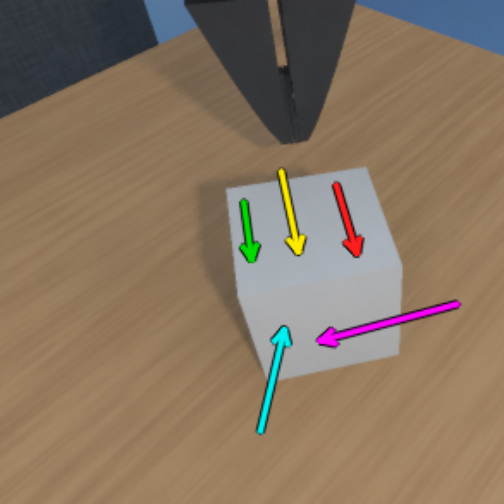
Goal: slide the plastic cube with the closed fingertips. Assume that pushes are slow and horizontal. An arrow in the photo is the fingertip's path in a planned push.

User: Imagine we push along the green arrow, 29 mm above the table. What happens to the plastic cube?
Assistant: It slides, and turns counterclockwise by about 15° (seen from above).
